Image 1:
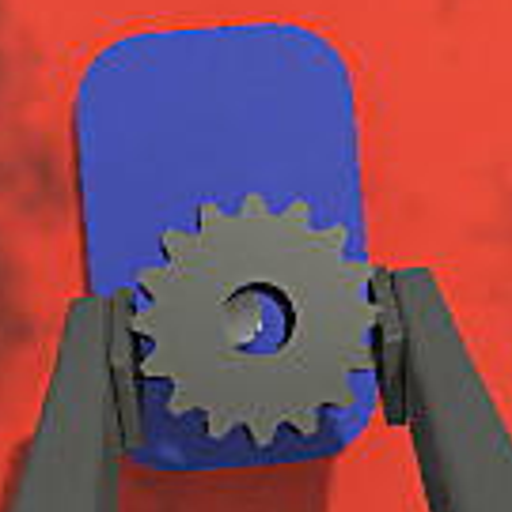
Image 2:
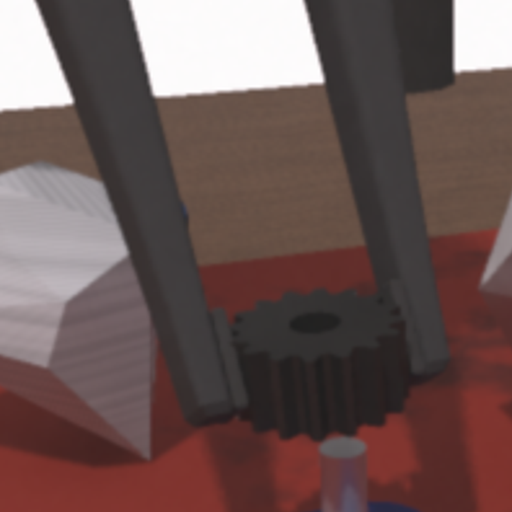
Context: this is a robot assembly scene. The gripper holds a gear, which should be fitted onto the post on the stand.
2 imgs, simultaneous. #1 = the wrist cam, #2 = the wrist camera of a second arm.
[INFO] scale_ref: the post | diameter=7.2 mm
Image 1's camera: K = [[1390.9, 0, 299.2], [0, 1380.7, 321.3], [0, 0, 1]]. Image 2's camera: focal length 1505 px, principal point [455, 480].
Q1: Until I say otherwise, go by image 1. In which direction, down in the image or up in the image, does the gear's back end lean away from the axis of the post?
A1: up

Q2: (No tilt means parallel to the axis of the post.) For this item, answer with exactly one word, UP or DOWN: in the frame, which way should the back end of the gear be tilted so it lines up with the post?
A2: DOWN

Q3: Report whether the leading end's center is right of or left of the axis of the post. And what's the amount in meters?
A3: right, 0.002 m

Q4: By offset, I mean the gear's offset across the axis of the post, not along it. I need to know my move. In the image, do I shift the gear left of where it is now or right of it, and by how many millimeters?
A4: Left of it, 2 mm

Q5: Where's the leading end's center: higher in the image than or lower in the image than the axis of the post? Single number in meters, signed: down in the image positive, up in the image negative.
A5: 0.002

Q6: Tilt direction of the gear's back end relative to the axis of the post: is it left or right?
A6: right

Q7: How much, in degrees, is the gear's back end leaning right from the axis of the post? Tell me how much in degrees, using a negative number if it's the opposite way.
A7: 4
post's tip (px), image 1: [231, 312]
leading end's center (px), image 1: [251, 325]
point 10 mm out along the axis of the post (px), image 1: [230, 309]
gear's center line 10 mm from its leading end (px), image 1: [257, 320]
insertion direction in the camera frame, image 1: [-0.03, 0.03, 1.00]
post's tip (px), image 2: [342, 447]
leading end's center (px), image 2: [322, 400]
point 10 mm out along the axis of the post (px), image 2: [340, 387]
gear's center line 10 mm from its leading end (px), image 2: [316, 339]
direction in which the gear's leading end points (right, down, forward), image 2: [0.04, 0.86, 0.50]
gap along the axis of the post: 0.008 m
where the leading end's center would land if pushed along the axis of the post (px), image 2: [324, 445]
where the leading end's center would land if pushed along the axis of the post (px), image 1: [251, 327]

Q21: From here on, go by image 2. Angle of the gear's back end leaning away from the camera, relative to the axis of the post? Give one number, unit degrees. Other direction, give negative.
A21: -3
